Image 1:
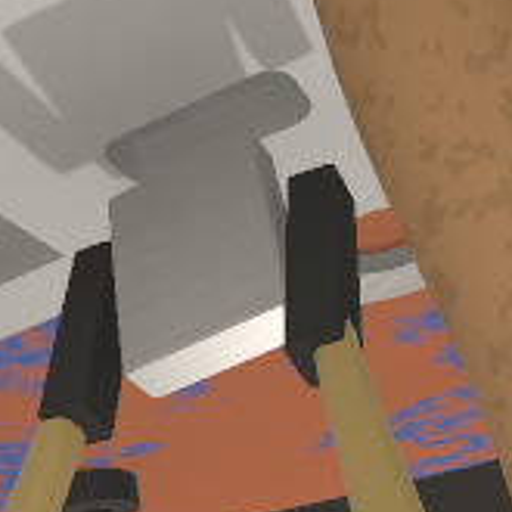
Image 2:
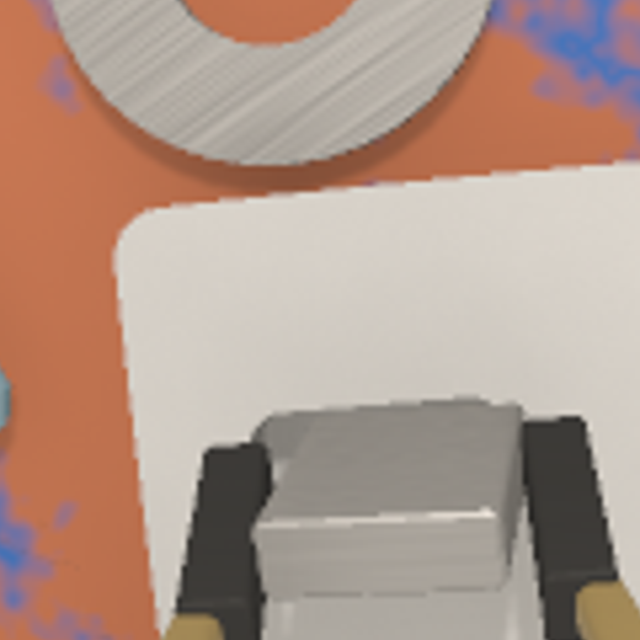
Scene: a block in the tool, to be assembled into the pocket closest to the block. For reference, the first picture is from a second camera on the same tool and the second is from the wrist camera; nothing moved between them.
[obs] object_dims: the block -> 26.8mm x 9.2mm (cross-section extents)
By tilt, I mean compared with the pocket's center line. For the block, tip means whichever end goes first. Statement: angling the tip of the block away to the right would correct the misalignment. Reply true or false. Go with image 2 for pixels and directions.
false
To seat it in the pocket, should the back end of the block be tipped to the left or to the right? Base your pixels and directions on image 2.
right
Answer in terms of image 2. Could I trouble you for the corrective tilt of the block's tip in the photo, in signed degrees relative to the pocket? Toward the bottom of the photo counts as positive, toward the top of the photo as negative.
+11.2°
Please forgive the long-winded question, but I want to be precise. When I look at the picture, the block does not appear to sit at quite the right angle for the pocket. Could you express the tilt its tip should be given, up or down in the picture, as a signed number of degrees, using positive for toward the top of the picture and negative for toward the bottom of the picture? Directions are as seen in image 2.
-11.2°
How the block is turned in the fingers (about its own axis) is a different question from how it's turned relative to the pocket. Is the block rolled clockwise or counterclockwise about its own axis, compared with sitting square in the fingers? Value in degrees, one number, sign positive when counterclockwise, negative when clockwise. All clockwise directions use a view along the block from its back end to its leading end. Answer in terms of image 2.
1.5
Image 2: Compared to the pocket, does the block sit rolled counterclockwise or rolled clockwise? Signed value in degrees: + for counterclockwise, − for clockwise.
0.0
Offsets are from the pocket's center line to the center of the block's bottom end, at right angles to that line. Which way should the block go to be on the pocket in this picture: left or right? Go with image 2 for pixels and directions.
left
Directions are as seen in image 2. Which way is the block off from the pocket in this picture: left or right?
right
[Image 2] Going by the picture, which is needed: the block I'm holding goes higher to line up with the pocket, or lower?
lower
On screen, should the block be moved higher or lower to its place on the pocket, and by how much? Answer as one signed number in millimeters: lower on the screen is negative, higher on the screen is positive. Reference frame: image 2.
-4 mm
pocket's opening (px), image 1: [207, 130]
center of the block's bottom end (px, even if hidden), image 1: [189, 179]
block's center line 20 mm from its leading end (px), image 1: [204, 274]
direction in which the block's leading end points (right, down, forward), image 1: [-0.14, -0.78, 0.61]
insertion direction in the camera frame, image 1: [-0.16, -0.88, 0.44]
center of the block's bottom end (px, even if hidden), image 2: [421, 442]
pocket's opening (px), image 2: [380, 465]
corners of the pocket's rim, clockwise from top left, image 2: [245, 415], [504, 394], [515, 515], [259, 534]
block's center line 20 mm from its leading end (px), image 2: [397, 505]
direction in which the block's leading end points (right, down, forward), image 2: [0.17, -0.35, 0.92]
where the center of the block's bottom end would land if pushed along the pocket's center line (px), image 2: [424, 436]
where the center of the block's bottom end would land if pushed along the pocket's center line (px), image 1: [184, 154]
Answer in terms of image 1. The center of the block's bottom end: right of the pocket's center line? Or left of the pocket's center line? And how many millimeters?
4 mm left
